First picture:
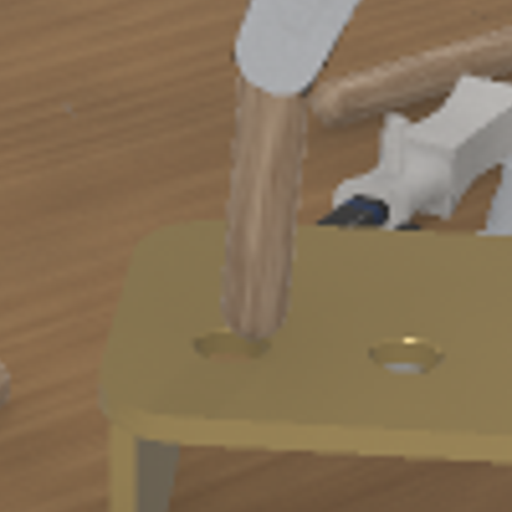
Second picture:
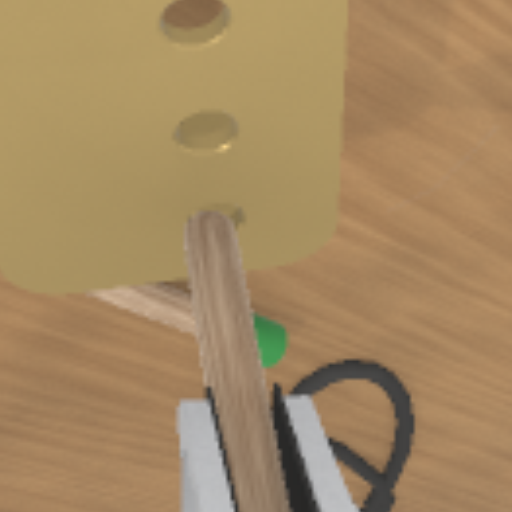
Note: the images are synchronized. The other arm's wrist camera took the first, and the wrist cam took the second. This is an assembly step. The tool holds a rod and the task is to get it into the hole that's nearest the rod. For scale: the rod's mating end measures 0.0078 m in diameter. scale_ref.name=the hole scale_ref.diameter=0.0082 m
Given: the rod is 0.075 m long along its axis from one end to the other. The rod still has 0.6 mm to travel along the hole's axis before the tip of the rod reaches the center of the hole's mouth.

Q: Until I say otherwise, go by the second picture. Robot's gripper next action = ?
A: Swing the rod's tail end 3.4° away from the camera, pivoting on its tip. Shift the rod 1.3 mm right and 2.3 mm away from the camera. Then push it straight in.

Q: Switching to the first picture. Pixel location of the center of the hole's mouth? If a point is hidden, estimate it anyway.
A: (231, 344)

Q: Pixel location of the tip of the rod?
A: (251, 335)

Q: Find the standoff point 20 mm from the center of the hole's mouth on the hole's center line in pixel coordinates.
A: (234, 182)

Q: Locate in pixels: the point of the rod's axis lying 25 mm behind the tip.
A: (270, 133)

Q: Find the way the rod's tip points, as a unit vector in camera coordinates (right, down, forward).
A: [-0.08, 0.83, 0.55]

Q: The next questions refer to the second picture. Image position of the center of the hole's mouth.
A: (216, 221)

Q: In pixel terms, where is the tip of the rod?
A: (206, 217)

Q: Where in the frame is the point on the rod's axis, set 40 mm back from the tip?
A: (248, 461)

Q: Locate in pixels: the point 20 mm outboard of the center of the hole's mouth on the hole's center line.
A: (234, 336)

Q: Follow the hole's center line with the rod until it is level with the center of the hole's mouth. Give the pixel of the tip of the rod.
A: (205, 213)

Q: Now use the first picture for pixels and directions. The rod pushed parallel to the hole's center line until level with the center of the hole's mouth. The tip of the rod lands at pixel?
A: (251, 340)

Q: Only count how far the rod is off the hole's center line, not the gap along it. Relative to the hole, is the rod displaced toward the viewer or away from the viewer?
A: Away from the viewer
